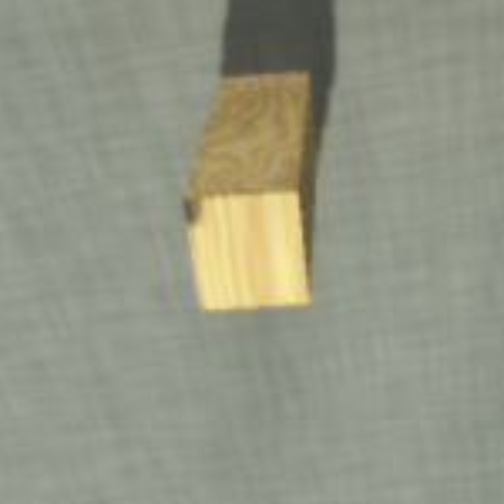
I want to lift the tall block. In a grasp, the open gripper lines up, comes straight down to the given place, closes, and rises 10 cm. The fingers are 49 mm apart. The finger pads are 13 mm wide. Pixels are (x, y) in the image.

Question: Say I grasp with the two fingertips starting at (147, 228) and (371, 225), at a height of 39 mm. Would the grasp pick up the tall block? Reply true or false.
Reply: true
